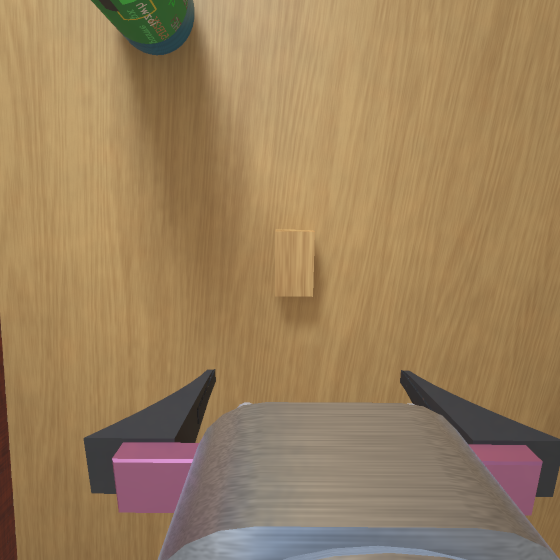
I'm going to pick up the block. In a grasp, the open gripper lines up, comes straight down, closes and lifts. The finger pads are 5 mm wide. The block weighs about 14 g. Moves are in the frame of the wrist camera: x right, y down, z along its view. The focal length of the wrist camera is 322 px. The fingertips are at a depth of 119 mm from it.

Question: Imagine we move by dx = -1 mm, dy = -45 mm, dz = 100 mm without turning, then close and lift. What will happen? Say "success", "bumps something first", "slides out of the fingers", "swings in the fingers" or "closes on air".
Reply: closes on air
